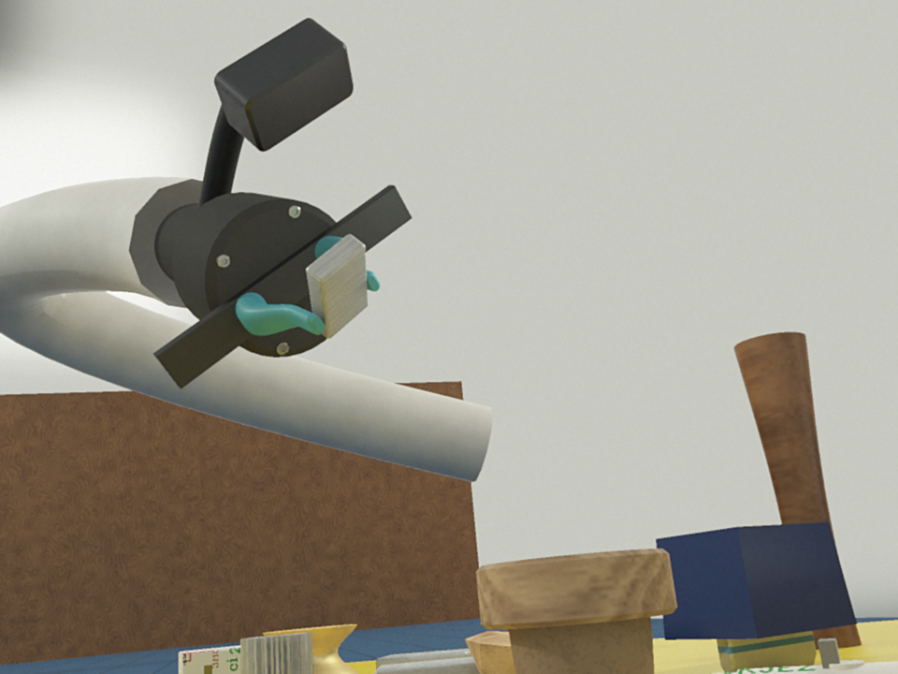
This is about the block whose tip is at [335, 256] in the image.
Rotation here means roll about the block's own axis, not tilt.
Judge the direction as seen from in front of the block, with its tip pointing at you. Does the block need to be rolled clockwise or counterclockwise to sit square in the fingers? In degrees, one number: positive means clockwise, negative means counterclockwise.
+6
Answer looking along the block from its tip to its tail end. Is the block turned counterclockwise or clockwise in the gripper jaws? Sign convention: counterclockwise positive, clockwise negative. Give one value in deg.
+6
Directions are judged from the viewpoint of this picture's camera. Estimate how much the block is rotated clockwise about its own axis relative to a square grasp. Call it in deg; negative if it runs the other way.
-6
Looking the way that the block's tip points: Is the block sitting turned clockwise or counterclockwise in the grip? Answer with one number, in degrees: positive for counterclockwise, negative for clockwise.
-6
